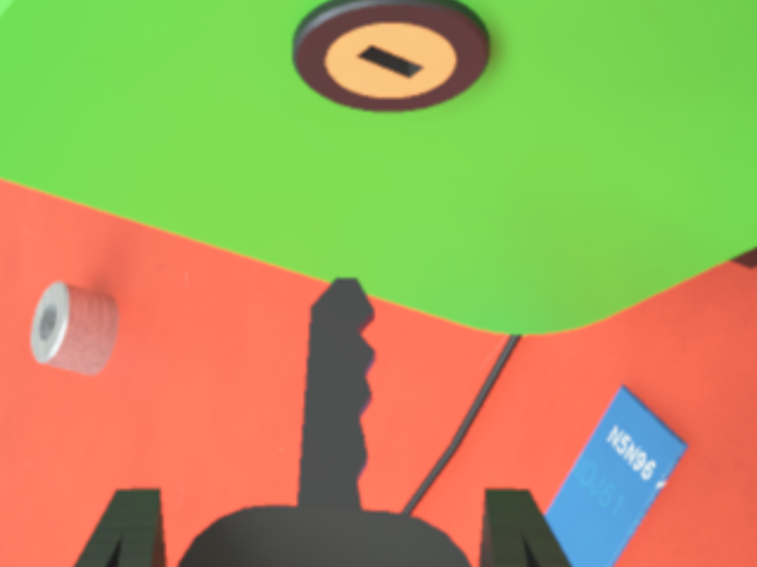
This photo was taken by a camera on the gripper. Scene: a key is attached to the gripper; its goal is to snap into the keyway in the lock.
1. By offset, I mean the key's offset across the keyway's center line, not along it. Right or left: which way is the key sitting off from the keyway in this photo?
left
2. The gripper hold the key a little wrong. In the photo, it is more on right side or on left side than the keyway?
Left side
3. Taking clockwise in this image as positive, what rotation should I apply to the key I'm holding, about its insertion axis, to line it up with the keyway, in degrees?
+35°
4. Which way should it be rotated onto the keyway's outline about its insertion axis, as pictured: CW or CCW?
CW
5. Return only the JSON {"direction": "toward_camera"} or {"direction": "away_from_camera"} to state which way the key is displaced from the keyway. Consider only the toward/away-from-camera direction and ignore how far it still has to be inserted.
{"direction": "toward_camera"}
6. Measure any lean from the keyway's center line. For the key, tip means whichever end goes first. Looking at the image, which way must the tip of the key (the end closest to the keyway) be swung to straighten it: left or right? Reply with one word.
left
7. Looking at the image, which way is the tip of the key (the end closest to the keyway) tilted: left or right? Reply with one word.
right
